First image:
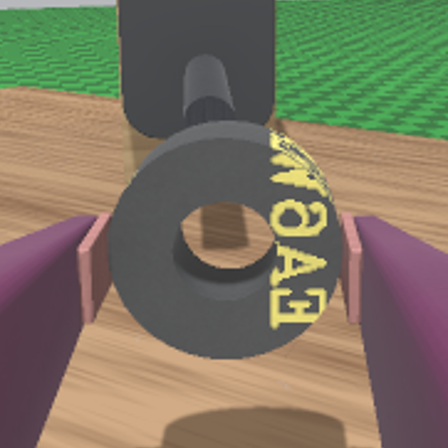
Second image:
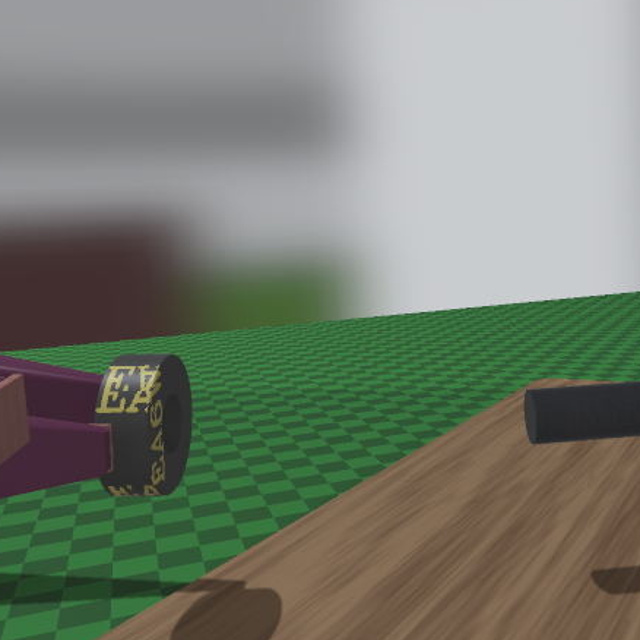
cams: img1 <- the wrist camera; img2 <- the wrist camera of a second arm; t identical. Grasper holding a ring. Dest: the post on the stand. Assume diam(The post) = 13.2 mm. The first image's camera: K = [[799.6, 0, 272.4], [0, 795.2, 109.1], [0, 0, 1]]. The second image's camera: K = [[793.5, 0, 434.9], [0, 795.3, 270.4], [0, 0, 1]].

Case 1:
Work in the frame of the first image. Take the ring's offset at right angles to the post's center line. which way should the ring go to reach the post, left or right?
left
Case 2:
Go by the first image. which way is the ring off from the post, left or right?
right
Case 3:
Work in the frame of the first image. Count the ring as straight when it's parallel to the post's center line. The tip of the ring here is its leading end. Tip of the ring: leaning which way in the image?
Right
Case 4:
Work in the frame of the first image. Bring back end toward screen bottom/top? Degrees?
Toward screen bottom, 2°
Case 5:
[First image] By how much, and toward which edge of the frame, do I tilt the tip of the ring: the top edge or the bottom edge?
2° toward the top edge
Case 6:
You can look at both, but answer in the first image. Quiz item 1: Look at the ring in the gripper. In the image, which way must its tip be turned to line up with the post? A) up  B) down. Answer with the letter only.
A
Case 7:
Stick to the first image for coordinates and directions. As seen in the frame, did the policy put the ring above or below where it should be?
Above
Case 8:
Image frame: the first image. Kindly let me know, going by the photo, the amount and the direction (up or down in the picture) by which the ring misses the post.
Up, 5.1 mm
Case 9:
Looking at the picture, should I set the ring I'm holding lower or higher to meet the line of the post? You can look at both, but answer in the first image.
lower
